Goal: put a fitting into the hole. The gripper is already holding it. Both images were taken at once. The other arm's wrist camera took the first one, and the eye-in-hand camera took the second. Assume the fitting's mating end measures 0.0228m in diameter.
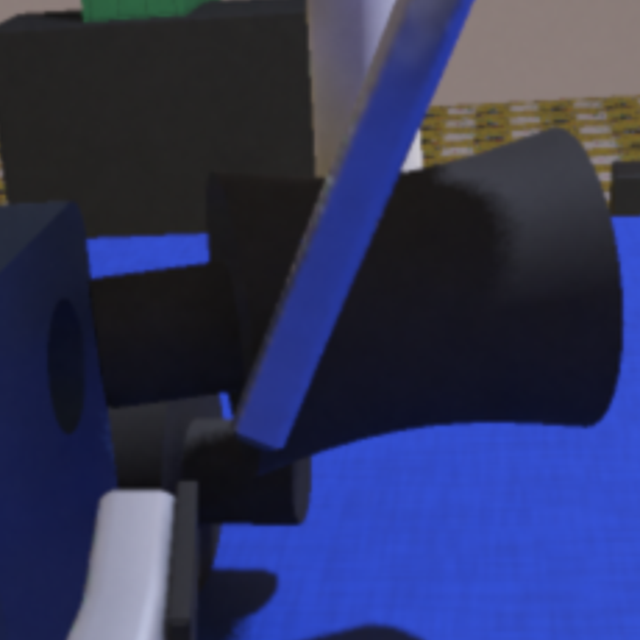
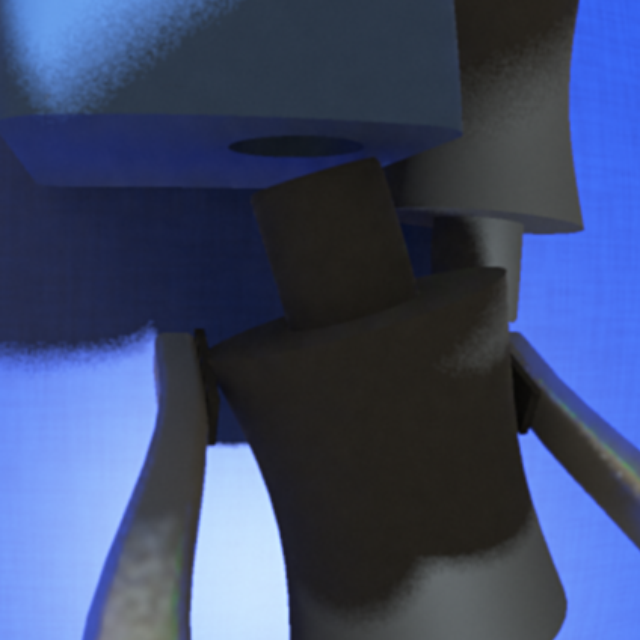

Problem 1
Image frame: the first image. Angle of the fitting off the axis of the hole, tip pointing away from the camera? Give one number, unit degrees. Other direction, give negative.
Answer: -16
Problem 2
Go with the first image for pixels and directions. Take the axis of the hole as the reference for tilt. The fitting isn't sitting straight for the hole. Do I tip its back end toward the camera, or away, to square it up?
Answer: Toward
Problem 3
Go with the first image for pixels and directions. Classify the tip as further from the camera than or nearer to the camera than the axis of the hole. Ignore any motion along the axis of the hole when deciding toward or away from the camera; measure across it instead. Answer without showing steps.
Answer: Further
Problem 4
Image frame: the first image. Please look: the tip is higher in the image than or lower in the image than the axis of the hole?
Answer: Higher
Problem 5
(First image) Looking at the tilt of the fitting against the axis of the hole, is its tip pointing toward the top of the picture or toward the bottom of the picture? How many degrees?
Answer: 6° down
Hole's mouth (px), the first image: [67, 366]
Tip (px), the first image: [97, 344]
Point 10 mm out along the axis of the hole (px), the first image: [123, 365]
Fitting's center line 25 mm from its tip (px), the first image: [240, 324]
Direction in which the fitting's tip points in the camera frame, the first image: [-0.98, 0.15, -0.10]
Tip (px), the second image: [313, 176]
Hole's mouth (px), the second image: [296, 147]
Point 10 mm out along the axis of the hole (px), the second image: [297, 205]
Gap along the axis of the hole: 5 mm
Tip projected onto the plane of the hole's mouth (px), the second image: [312, 144]
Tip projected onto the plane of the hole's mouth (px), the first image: [67, 345]
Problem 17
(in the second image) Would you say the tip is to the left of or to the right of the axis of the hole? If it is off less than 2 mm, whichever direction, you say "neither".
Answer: Right
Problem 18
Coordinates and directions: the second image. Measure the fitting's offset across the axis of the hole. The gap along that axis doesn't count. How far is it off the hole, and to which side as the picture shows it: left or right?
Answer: 3 mm to the right
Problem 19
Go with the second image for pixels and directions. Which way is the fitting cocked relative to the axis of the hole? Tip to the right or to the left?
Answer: Left
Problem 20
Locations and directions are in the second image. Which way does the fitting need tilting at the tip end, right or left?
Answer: Right
